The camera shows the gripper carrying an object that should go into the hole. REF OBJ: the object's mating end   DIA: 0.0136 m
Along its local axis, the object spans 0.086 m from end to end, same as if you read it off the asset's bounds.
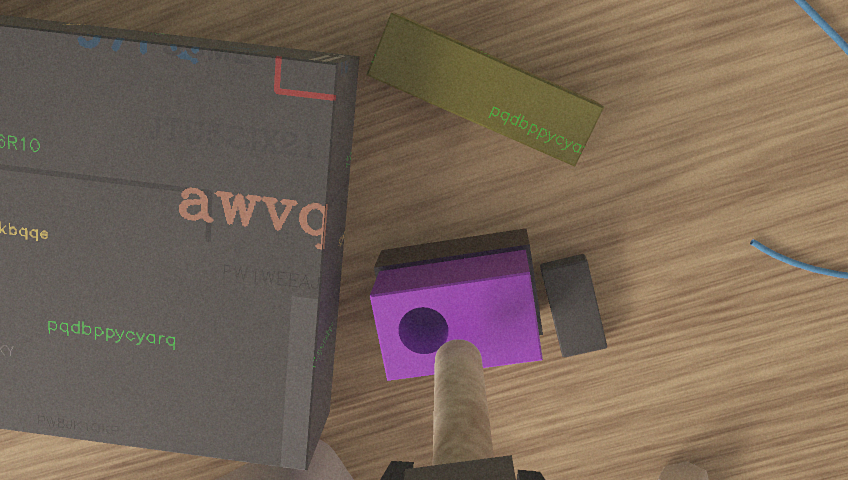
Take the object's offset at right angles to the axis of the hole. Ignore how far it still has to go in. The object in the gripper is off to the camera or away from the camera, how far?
Away from the camera, 3.9 mm.

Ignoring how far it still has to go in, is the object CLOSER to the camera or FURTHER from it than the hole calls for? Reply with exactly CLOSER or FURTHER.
FURTHER

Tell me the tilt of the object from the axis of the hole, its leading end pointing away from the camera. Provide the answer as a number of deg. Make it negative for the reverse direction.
+2

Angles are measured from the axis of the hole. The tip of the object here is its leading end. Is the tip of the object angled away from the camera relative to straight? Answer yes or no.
yes

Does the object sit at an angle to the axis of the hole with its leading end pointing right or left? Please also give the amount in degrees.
left, 3°

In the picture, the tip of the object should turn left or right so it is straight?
right
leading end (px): [458, 361]
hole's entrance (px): [423, 330]
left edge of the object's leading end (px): [435, 358]
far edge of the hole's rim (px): [420, 353]
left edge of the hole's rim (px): [398, 327]
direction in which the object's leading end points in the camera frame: [0.02, -0.25, 0.97]
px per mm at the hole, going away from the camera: 3.1
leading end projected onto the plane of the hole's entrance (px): [459, 347]
